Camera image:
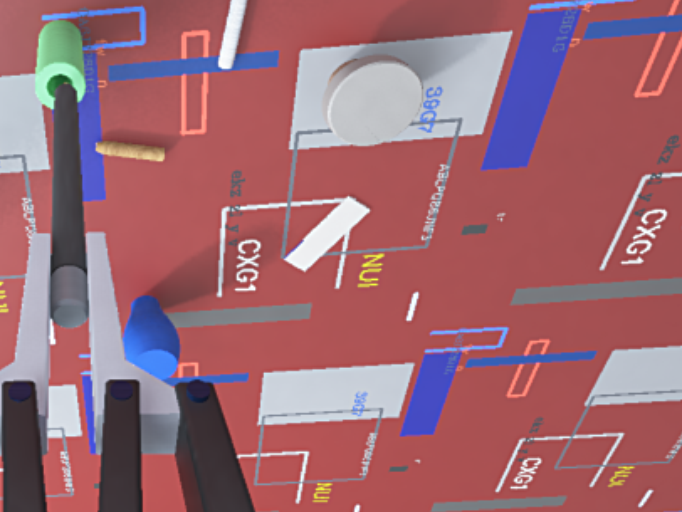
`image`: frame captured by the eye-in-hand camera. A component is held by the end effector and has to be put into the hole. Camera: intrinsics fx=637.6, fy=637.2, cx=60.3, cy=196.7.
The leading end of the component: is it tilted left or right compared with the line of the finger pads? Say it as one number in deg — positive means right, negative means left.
0
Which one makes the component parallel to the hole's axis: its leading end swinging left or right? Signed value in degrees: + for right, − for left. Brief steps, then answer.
Leading end at [65, 83]
50 mm back along its center line: [66, 135]
If it were straight, that would be at [66, 135]
The difference has a component of 0.0 px right
At about 2.66 px/mm, that's 0.0 / 2.66 = 0.0 mm
Its back end leans asin(0.0 / 50) = 0° that way
Answer: 0
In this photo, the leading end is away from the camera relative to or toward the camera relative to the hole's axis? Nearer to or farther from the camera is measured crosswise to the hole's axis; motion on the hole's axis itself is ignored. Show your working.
Leading end at [65, 83], hole at [60, 87]
Gap along the axis ≈ 1.9 mm
Pushed straight in, it lands at [65, 81]
Its miss has a component of 5.4 px toward the camera
Scale that way ≈ 2.1 px/mm
Offset = 5.4 / 2.1 = 2.6 mm
Answer: toward
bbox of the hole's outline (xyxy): [46, 74, 73, 99]
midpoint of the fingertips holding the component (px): [68, 251]
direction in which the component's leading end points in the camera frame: [0.00, -0.54, 0.84]
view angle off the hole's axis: 23 degrees
